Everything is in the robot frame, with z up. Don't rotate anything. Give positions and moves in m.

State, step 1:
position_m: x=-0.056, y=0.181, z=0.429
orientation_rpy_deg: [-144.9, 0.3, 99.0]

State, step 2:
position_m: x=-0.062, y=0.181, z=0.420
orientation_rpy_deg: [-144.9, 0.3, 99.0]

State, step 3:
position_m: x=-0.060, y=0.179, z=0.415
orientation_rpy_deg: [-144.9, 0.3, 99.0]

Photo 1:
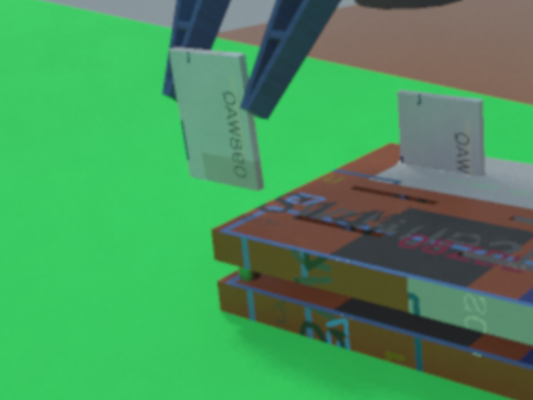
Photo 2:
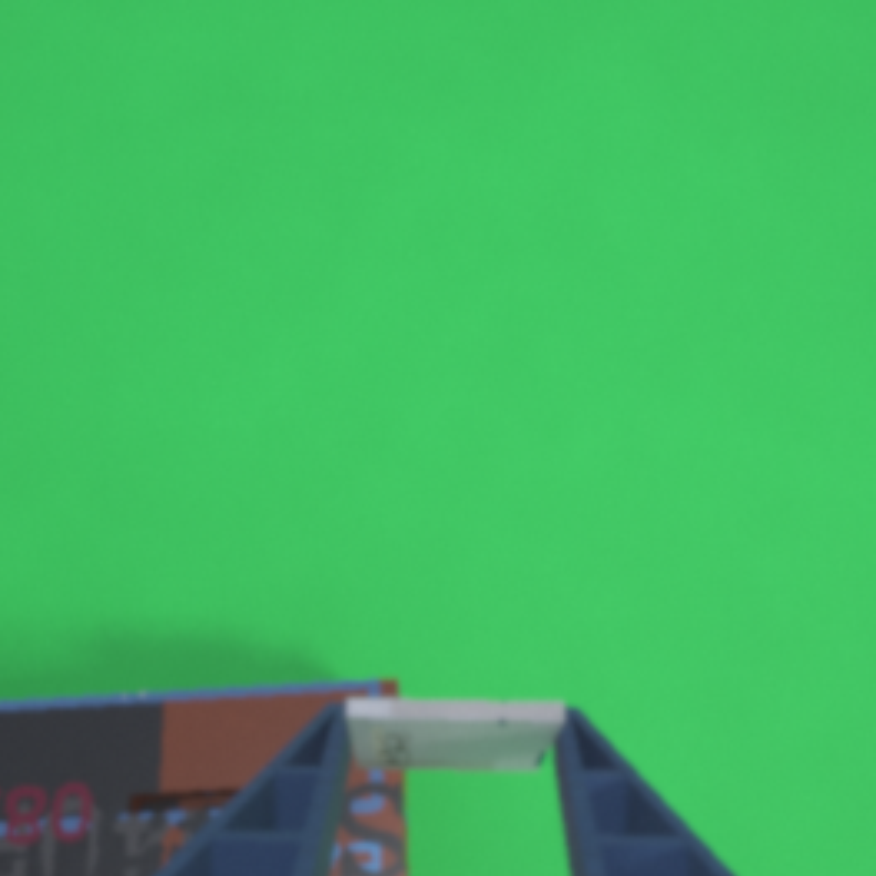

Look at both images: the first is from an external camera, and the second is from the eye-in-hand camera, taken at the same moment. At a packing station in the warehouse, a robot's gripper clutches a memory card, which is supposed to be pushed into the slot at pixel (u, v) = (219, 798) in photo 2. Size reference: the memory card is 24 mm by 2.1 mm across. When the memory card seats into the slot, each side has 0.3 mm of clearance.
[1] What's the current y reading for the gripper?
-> 0.179 m
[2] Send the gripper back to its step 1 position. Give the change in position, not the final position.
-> x=0.004, y=0.002, z=0.014
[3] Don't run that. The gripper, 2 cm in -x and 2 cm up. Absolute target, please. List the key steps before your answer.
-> Now at x=-0.060, y=0.179, z=0.415
Move by x=-0.020, y=0.000, z=0.020
x: -0.060 - 0.020 = -0.080
y: 0.179 + 0.000 = 0.179
z: 0.415 + 0.020 = 0.435
=> x=-0.080, y=0.179, z=0.435
